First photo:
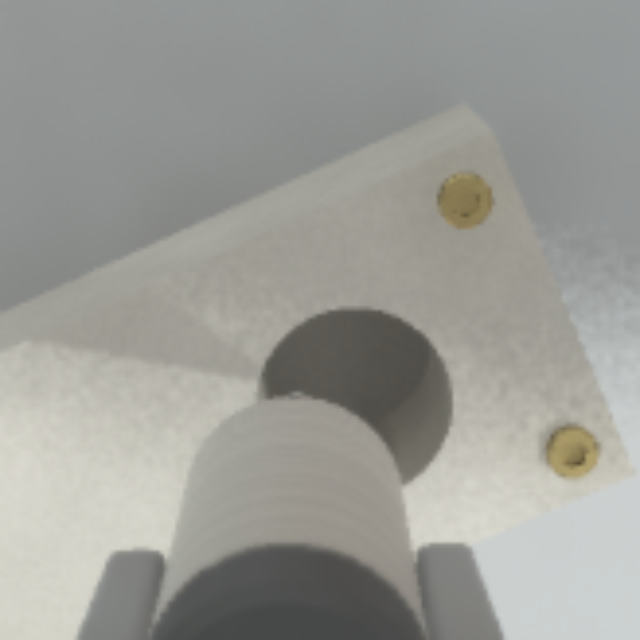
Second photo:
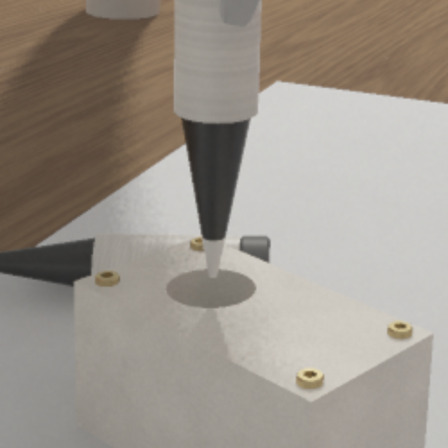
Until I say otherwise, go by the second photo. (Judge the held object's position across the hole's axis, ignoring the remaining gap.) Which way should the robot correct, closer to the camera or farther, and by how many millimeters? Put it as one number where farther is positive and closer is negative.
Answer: +6 mm

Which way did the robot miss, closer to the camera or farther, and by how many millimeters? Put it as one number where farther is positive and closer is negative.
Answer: -6 mm
